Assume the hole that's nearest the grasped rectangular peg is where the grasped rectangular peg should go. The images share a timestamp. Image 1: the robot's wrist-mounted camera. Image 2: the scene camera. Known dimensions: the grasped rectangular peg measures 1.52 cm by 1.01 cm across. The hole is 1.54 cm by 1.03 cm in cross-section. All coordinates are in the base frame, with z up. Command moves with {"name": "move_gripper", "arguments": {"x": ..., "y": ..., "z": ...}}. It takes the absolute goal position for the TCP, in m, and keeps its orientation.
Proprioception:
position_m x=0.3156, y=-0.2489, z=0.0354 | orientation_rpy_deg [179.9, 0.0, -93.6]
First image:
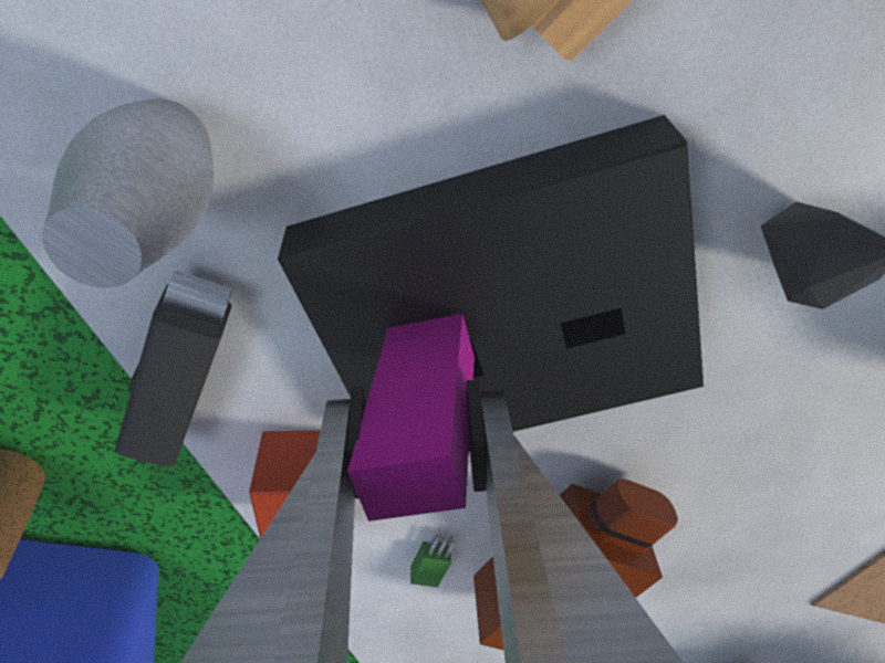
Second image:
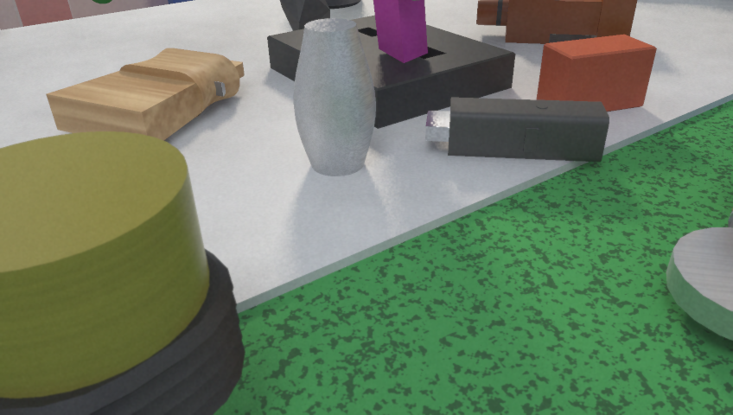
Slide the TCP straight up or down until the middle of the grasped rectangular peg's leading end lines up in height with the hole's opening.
{"name": "move_gripper", "arguments": {"x": 0.3156, "y": -0.2489, "z": 0.0338}}

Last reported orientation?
[179.9, 0.0, -93.6]

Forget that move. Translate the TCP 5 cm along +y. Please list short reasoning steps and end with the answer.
Now at x=0.3156, y=-0.2489, z=0.0354
Move by x=0.0000, y=0.0500, z=0.0000
x: 0.3156 + 0.0000 = 0.3156
y: -0.2489 + 0.0500 = -0.1989
z: 0.0354 + 0.0000 = 0.0354
=> {"name": "move_gripper", "arguments": {"x": 0.3156, "y": -0.1989, "z": 0.0354}}
